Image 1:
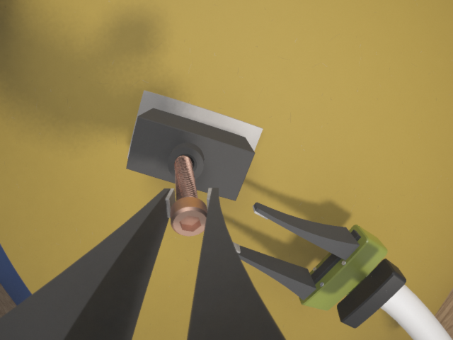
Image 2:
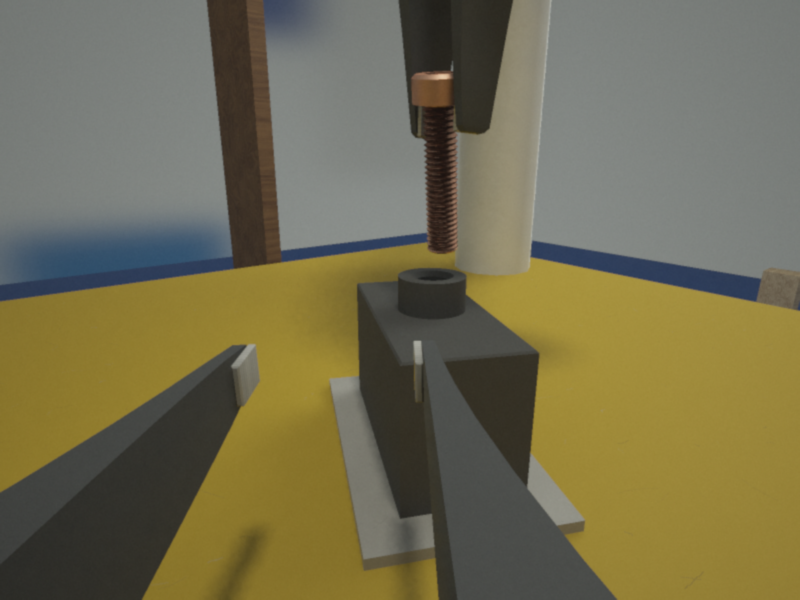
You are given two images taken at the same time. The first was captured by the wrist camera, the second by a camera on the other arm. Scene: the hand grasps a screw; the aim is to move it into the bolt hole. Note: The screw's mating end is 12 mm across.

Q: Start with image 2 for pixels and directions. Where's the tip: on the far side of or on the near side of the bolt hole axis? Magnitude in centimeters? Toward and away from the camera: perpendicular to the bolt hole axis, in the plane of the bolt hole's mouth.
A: far side, 0.33 cm
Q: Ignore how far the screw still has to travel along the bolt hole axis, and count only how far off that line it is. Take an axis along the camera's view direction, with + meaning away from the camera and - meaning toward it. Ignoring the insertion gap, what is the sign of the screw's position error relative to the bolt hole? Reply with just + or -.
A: +
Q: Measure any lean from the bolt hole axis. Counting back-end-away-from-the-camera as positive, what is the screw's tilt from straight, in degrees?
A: -11.4 degrees
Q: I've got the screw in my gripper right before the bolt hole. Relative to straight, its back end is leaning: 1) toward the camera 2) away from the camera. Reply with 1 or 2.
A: 1
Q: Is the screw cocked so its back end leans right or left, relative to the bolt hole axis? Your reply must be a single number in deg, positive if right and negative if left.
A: -2.4
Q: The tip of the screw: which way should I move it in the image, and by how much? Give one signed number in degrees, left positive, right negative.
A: 2.4°
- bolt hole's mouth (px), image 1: [185, 164]
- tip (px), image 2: [442, 248]
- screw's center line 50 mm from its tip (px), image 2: [440, 109]
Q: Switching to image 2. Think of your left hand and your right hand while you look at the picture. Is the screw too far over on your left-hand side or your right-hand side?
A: It's too far over on the right-hand side.
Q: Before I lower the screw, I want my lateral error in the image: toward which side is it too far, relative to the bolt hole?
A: The right.
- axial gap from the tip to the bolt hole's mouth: 0.99 cm
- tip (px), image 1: [183, 163]
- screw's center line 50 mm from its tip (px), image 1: [188, 209]
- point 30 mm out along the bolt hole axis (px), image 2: [433, 195]
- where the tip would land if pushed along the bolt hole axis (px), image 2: [441, 273]
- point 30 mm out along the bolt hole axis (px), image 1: [181, 181]
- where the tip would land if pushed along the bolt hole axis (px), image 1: [184, 158]
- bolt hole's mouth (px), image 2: [432, 275]
